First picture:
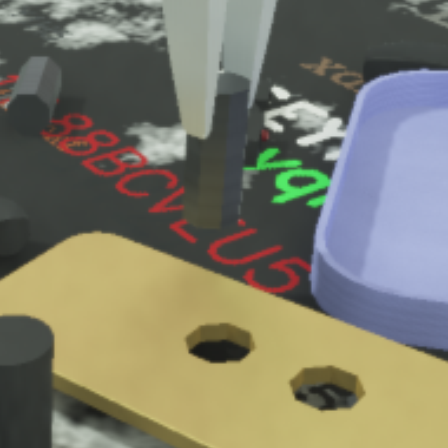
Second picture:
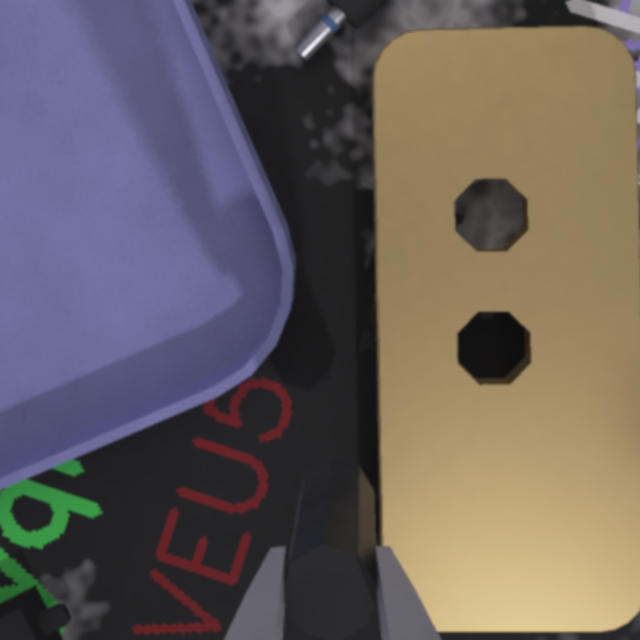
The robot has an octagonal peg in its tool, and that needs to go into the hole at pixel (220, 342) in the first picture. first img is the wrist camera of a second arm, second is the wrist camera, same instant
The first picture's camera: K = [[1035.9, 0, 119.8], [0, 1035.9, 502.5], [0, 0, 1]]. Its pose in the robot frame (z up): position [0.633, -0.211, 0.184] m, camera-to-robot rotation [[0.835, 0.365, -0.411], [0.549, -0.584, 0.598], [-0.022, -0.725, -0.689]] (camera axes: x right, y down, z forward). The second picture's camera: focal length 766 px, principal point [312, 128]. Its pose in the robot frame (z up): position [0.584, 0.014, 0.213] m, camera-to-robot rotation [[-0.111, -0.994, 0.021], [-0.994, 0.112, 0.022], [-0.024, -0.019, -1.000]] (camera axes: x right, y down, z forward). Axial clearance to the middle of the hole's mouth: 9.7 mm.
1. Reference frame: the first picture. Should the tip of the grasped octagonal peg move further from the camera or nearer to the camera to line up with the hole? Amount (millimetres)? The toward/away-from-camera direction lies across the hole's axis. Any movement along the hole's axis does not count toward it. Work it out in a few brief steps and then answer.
The first picture: tip at [211, 215], hole at [220, 342]
The second picture: tip at [336, 495], hole at [494, 348]
Let g be the gap along the axis, d the offset away from the first picture's camera, and s the offset to the right in the first picture
s ≈ -3.9 mm
In the first picture it looks 34.8 mm out along the axis: 0.82 g + 0.57 d + 0.01 s = 34.8
In the second picture it looks -47.2 mm across the axis (right is positive): -1.0 d + 0.07 s = -47.2
Solving: g = 9.9 mm, d = 46.9 mm
Final answer: Nearer, 46.9 mm
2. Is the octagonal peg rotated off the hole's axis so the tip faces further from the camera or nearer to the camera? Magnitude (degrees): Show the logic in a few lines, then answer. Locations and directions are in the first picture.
Tip at [211, 215]
30 mm back along its center line: [218, 107]
If it were straight, that would be at [215, 109]
The difference has a component of 1.6 px further from the camera
At about 1.6 px/mm, that's 1.6 / 1.6 = 1.0 mm
Its rear end leans asin(1.0 / 30) = 2° that way, so its tip points nearer to the camera
Final answer: Nearer, 2 deg
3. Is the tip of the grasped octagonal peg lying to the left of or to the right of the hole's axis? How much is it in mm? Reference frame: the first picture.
Left, 3.9 mm
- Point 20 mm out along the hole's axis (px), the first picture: [223, 272]
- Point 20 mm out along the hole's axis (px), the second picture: [514, 374]
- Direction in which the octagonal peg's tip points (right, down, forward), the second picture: [0.06, 0.02, 1.00]
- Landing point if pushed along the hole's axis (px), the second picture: [336, 476]
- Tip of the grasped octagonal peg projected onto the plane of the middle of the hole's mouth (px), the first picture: [210, 247]
